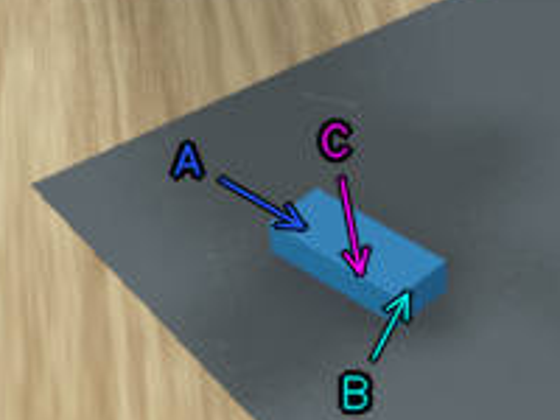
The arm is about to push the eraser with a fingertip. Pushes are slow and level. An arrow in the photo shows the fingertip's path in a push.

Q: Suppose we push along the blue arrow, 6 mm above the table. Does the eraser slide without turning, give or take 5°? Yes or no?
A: Yes
